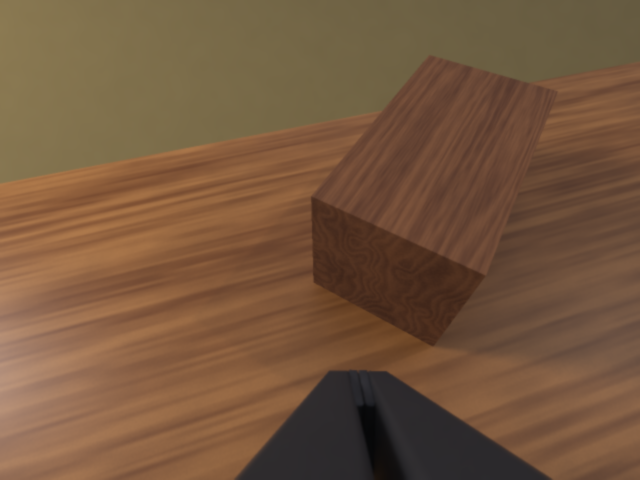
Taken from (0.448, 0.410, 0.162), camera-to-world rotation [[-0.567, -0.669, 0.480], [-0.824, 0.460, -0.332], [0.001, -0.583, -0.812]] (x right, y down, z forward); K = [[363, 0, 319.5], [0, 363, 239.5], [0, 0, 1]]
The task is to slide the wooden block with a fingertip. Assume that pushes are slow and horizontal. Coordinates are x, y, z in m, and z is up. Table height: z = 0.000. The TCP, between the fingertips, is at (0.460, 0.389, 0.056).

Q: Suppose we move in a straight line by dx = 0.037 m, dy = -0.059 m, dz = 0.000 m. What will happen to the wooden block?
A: It slides along with almost no turn.
